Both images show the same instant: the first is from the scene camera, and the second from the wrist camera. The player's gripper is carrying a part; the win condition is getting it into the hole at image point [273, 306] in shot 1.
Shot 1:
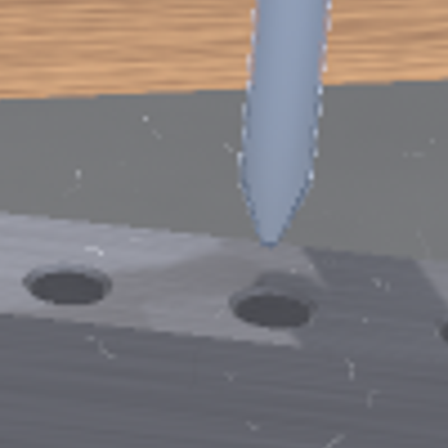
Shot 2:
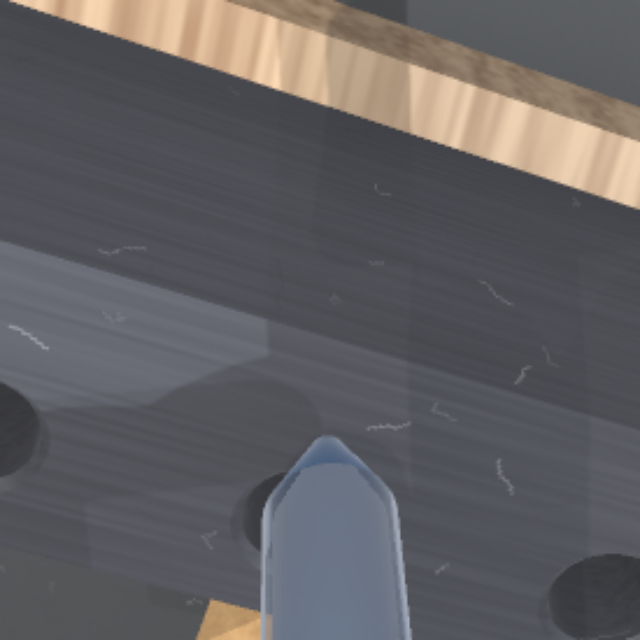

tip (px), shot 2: (327, 449)
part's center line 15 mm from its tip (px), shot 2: (331, 545)
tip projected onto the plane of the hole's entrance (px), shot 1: (267, 268)
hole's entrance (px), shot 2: (304, 525)
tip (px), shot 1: (268, 244)
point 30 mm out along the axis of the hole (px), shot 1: (286, 139)
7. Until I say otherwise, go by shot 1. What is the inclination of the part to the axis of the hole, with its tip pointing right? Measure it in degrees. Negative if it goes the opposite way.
-1
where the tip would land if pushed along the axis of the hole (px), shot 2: (328, 420)
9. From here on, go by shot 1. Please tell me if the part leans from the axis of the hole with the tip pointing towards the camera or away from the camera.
towards
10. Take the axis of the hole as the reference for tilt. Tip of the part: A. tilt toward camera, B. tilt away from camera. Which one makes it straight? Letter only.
B
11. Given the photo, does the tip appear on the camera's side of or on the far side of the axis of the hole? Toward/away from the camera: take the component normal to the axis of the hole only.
far side
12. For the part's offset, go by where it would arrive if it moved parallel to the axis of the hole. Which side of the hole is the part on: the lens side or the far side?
the far side
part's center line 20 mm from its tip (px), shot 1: (280, 129)
